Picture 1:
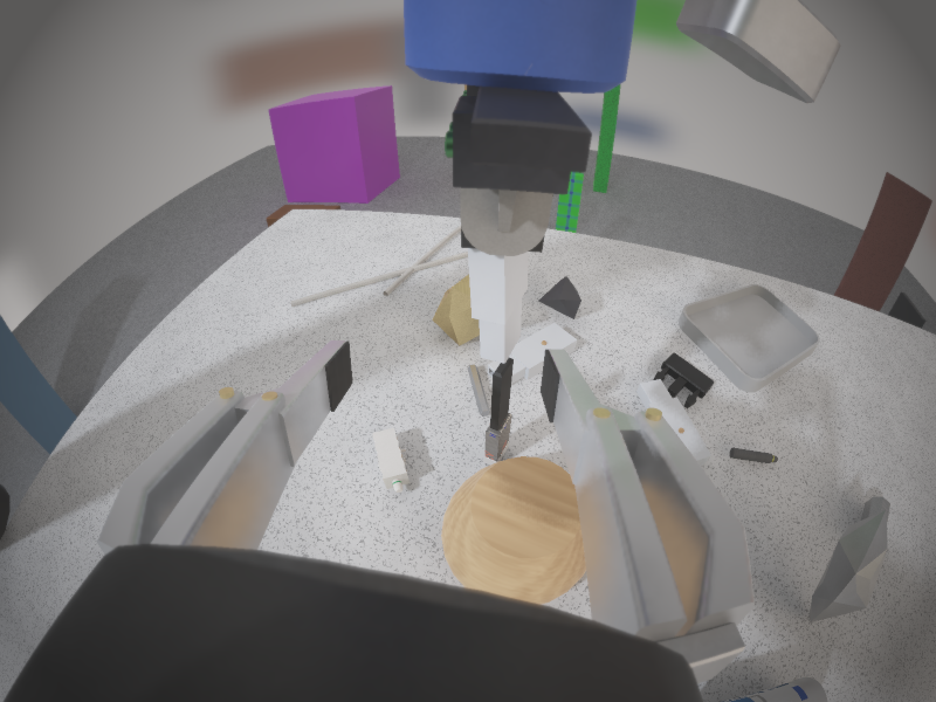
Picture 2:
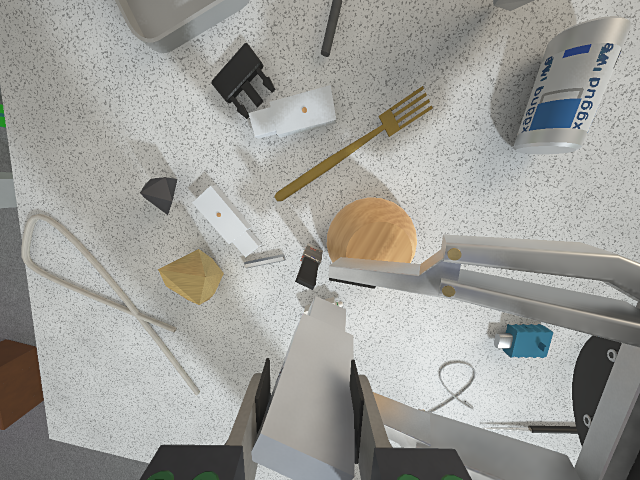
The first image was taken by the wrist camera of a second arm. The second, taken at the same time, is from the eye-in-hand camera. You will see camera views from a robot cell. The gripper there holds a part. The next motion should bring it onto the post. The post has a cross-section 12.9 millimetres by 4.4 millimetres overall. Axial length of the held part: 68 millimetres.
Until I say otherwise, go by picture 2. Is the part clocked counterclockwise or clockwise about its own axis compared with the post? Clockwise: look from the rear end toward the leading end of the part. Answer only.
Counterclockwise
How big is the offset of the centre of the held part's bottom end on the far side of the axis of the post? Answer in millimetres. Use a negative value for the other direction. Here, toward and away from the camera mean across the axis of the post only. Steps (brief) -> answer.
Picture 2: leading end at x=327, y=309, post at x=305, y=284
Picture 1: leading end at x=501, y=346, post at x=503, y=364
Let g be the gap along the axis, d the offset away from picture 2's camera, and s the offset to the right in picture 2
s ≈ 14.8 mm
In picture 2 it looks 10.1 mm out along the axis: 0.43 g + 0.89 d - 0.11 s = 10.1
In picture 1 it looks 6.8 mm out along the axis: 0.69 g + 0.03 d - 0.72 s = 6.8
Solving: g = 25.3 mm, d = 1.0 mm
=> 1.0
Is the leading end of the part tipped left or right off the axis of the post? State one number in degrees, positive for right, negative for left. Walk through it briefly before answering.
Leading end at x=327, y=309
50 mm back along its center line: x=311, y=397
If it were straight, that would be at x=326, y=394
The difference has a component of 13.6 px left
At about 3.15 px/mm, that's 13.6 / 3.15 = 4.3 mm
Its rear end leans asin(4.3 / 50) = 5° that way, so its leading end points right
=> 5
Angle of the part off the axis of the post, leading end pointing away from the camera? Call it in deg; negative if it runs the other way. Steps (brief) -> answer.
If it were straight, the part would be seen about 31° from end-on
It's seen about 34° from end-on
Its rear end leans 34 - 31 = 3° farther from the camera, so its leading end points closer to the camera
=> -3
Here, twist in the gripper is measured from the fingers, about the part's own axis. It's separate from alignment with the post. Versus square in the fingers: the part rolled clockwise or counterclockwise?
Clockwise
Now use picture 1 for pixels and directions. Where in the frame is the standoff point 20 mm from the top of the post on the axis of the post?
x=506, y=330
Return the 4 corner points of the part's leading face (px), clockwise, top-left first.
x=498, y=330, x=521, y=335, x=505, y=364, x=480, y=358
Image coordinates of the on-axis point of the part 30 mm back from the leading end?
x=501, y=274
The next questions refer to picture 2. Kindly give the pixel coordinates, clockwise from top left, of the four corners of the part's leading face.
x=315, y=295, x=346, y=309, x=339, y=322, x=308, y=309
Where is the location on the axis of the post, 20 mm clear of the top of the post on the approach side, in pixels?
x=301, y=299
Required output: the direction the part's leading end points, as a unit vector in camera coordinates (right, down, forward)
[0.16, -0.31, 0.94]
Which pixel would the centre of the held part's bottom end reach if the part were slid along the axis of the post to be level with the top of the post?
x=327, y=288
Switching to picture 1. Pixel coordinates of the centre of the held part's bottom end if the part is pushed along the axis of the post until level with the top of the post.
x=498, y=390
